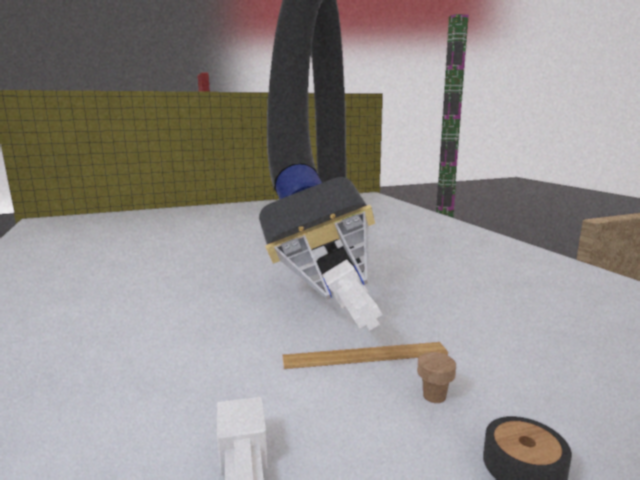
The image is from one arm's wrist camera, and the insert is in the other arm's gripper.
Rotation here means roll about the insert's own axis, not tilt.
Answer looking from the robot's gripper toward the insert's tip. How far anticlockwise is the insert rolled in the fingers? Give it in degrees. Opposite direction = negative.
-10
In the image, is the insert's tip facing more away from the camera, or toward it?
Toward
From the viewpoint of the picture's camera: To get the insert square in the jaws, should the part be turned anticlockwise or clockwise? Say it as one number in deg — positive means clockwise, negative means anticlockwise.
10
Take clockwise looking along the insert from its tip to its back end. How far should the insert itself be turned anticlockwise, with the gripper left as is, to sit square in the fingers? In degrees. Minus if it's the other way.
-10
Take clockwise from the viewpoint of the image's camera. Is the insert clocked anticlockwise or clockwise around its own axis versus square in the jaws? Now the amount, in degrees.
Anticlockwise, 10 degrees
